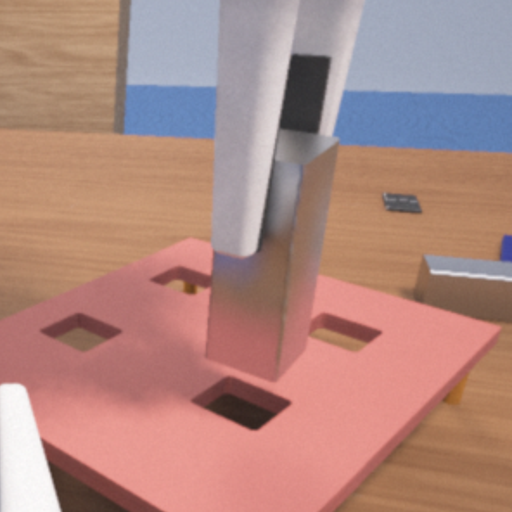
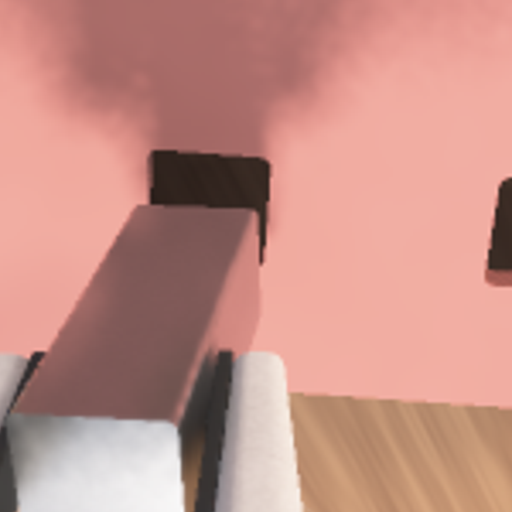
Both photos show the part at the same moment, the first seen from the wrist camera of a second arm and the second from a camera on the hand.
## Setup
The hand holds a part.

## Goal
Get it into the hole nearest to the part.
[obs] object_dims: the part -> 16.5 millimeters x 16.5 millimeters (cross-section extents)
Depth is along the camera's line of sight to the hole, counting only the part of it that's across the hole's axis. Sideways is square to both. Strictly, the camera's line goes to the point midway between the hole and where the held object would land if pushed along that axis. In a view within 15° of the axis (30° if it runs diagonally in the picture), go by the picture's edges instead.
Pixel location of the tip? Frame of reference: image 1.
(255, 352)
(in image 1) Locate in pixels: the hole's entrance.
(241, 401)
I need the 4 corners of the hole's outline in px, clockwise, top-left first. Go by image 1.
(188, 401), (228, 374), (294, 402), (255, 432)
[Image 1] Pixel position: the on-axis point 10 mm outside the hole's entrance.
(246, 364)
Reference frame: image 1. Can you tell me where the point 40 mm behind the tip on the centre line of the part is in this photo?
(275, 181)
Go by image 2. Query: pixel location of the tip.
(197, 263)
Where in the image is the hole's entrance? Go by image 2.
(207, 209)
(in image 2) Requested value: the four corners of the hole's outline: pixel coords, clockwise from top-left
(147, 148), (271, 158), (263, 268), (144, 259)
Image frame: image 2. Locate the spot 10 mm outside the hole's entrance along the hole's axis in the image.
(200, 240)
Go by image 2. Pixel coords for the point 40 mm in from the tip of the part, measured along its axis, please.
(118, 443)
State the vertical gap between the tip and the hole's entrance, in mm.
13.7 mm
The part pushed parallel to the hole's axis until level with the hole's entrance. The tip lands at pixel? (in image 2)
(206, 220)
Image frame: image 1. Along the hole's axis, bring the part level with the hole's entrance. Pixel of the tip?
(247, 404)
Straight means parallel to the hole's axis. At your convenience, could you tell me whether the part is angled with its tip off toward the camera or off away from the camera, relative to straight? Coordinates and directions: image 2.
Toward
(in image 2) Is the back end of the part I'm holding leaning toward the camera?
No.
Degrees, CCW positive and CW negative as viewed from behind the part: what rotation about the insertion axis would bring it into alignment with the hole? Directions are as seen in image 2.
-5°
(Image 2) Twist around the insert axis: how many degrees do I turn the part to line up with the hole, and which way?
5°, clockwise
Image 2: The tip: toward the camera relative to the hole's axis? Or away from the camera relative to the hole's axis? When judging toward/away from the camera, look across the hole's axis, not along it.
away
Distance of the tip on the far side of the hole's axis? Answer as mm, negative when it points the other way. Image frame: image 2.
1.6
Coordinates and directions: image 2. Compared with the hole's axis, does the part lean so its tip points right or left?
right
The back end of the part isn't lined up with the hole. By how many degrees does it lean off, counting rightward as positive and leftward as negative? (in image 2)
-6°
